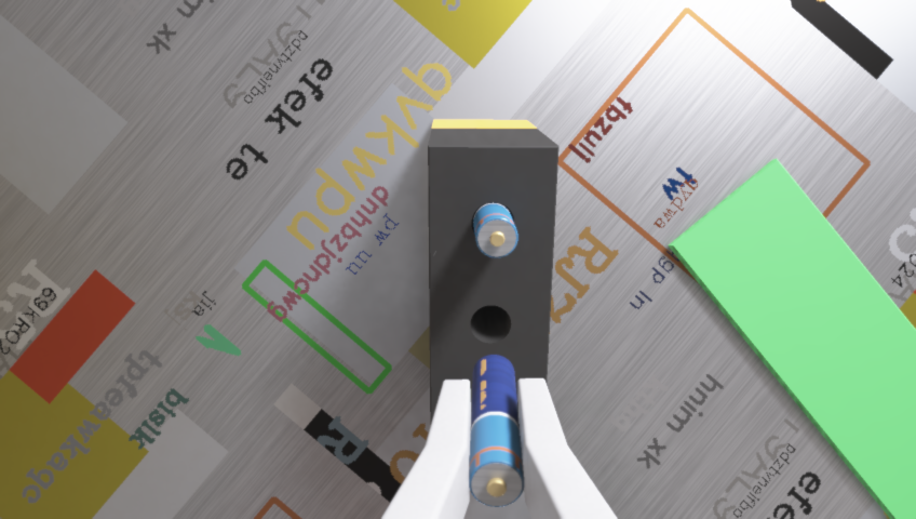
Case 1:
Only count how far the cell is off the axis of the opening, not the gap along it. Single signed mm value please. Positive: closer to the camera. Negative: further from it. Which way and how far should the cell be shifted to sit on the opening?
3.1
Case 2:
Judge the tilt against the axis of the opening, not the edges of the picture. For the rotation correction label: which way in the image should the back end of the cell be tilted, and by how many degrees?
Right, 3.2°
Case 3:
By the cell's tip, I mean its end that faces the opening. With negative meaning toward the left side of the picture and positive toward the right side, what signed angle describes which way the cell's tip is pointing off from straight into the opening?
+3.2°
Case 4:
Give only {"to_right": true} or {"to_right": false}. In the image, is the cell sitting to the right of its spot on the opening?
{"to_right": false}
